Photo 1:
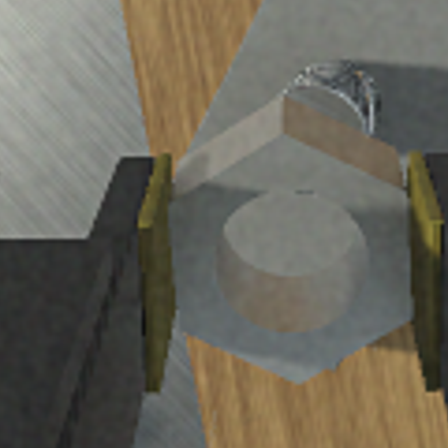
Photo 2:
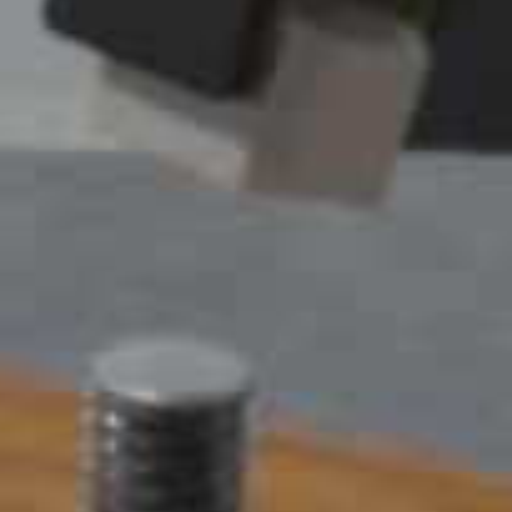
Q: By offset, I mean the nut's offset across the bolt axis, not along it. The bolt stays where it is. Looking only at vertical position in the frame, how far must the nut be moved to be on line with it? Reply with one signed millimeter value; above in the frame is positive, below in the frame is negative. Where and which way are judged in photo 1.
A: +6.5 mm
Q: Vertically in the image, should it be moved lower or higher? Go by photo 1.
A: Higher
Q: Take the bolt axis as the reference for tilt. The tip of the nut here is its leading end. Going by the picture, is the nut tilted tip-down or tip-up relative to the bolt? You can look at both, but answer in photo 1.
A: tip-up
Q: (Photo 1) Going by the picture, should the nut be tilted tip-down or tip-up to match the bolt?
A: tip-down
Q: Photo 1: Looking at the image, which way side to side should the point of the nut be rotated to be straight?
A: Right
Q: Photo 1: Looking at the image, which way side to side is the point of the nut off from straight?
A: Left
